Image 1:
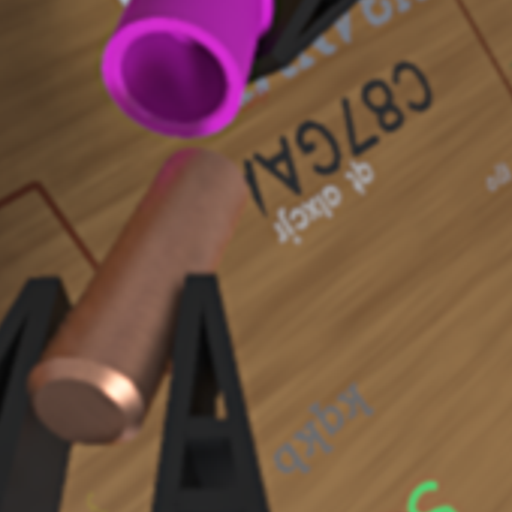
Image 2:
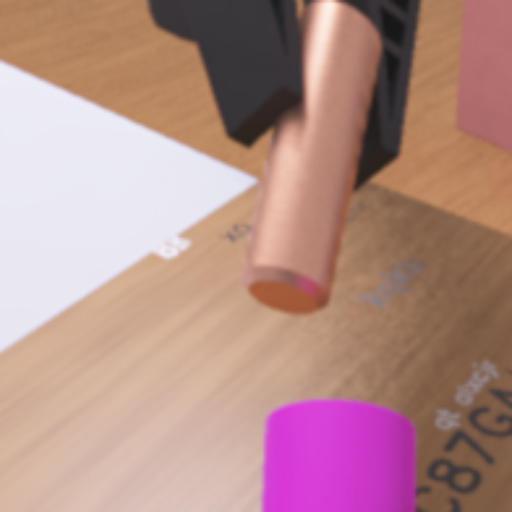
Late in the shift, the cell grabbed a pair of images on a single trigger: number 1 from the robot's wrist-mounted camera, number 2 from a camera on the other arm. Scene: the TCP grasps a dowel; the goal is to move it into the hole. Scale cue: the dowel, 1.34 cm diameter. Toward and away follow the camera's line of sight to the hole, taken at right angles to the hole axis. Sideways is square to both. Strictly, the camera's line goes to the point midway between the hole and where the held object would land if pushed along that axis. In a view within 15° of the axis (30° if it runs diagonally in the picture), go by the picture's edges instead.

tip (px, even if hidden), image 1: (206, 182)
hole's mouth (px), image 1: (173, 81)
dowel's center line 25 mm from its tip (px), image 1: (153, 279)
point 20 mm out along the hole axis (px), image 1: (147, 156)
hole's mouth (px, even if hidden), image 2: (341, 429)
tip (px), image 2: (283, 298)
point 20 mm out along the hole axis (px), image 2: (344, 311)
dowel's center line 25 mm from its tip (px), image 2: (313, 158)
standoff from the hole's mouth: 20 mm
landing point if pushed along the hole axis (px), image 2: (278, 421)
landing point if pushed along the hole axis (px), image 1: (227, 104)

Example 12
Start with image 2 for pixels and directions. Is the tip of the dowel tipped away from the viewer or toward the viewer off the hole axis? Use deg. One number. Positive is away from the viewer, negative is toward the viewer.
3.4

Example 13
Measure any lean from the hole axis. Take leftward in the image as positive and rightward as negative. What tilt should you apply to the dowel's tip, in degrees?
-8.8°

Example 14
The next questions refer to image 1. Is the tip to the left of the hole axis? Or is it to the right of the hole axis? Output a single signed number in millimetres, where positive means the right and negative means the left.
9

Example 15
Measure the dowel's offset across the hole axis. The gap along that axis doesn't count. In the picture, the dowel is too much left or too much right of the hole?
Too much right
